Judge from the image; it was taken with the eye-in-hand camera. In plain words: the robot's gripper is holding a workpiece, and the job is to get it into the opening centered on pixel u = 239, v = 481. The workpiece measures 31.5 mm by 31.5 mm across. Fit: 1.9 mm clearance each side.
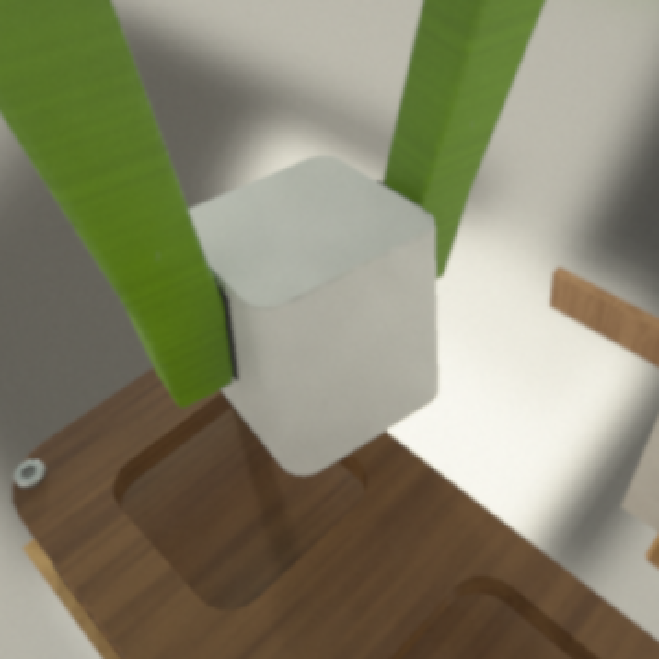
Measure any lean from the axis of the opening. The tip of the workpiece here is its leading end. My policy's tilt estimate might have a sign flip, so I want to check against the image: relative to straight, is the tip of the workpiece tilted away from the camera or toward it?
The tip is tilted toward the camera.
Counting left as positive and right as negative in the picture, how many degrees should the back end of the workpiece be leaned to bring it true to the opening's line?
-4°
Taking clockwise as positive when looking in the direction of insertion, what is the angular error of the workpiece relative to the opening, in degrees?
11°
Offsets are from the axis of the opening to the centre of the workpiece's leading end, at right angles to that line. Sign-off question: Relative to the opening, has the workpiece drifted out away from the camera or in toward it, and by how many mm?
Out away from the camera, 12.8 mm
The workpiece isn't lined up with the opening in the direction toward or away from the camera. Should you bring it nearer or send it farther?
Nearer
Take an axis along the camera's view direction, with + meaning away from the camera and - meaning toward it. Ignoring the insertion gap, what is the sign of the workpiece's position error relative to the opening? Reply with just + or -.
+
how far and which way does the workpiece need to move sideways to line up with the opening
17.2 mm left
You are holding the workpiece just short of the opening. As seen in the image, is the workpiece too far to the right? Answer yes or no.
Yes
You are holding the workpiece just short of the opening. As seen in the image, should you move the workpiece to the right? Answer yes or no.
No
